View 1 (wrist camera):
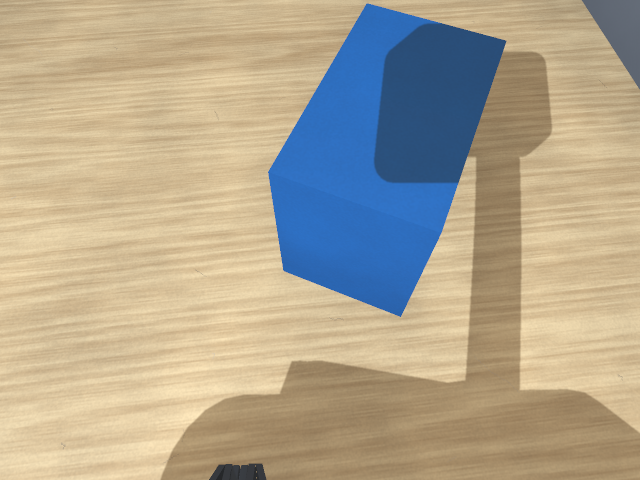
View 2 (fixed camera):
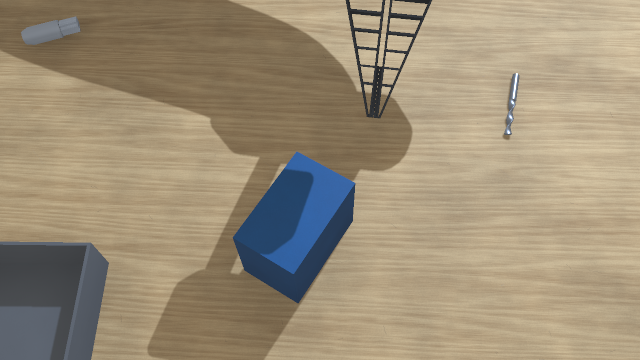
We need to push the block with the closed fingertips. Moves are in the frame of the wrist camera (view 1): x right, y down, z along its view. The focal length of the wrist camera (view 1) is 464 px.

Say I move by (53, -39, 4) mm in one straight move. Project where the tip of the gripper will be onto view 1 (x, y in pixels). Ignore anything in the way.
(467, 302)

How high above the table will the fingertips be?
51 mm

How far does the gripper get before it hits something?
All the way

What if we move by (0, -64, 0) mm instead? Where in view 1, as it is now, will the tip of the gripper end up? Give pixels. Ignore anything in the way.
(241, 197)

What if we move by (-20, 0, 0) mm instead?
(154, 477)

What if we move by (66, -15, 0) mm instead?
(532, 412)

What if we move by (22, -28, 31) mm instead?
(335, 329)
